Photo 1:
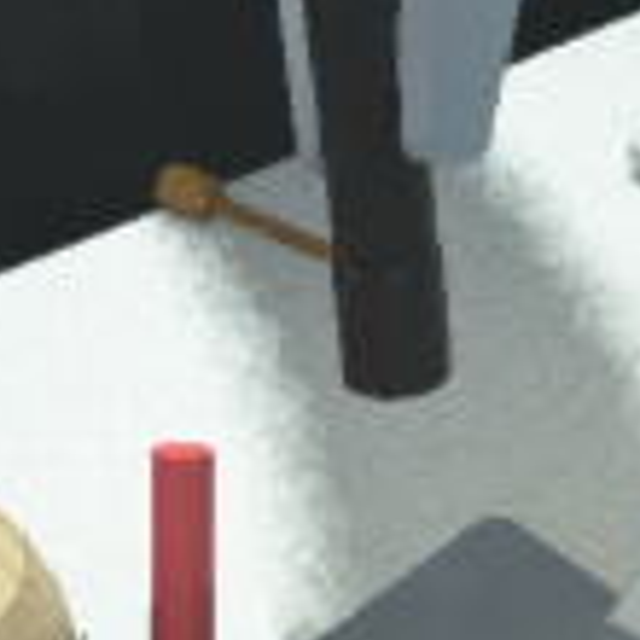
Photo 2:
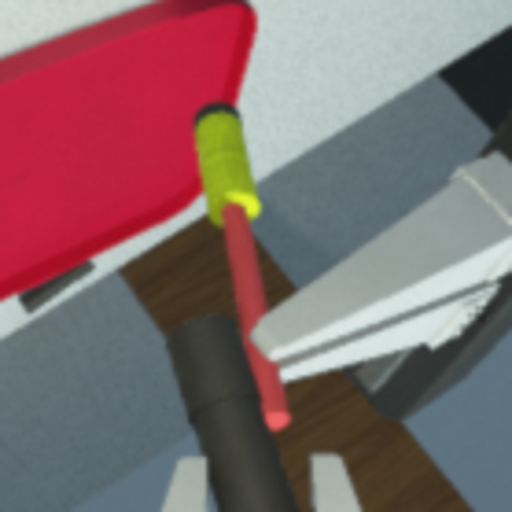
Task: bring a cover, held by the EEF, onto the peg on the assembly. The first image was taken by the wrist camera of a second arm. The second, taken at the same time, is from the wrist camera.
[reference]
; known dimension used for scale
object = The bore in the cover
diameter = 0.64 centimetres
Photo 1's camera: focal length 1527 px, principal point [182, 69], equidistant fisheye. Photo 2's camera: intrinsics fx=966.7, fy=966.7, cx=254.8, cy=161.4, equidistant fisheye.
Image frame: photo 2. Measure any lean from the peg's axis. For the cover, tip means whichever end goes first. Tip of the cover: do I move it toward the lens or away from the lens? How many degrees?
Away from the lens, 13°

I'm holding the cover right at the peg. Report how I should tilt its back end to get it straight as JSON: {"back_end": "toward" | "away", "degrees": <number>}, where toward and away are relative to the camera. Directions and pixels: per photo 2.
{"back_end": "toward", "degrees": 13}

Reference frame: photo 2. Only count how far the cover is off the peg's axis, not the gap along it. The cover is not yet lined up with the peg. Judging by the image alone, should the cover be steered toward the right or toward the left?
Toward the right

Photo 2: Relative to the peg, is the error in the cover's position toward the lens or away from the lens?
Toward the lens

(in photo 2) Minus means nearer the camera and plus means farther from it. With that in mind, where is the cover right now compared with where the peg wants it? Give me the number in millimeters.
-32.7 mm

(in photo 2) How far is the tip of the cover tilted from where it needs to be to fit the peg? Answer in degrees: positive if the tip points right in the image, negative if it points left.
-8°
